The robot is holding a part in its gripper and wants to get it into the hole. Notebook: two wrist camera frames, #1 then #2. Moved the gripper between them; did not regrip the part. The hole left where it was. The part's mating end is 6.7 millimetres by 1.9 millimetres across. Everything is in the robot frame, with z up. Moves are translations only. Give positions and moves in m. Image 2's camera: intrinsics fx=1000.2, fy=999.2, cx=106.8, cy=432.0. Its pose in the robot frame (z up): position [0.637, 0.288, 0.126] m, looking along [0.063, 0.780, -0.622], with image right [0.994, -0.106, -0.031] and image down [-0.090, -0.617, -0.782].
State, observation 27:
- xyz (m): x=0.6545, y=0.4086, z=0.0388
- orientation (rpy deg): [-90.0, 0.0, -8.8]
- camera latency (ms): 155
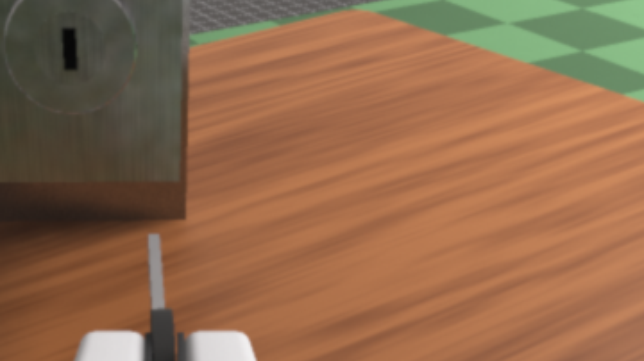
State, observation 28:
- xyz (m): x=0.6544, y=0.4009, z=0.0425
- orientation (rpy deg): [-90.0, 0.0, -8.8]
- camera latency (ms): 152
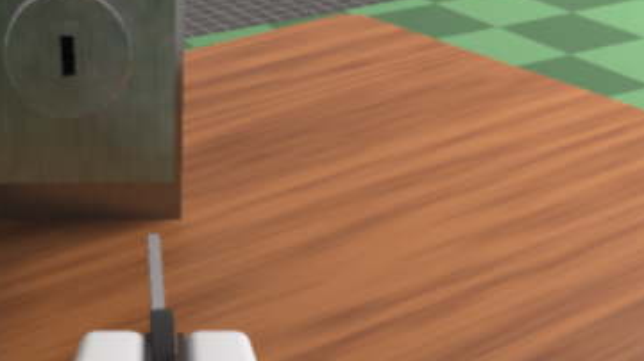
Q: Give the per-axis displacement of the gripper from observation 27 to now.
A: x=-0.0001, y=-0.0077, z=0.0037
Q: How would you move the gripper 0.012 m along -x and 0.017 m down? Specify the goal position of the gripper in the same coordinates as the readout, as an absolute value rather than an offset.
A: x=0.6424, y=0.4009, z=0.0255
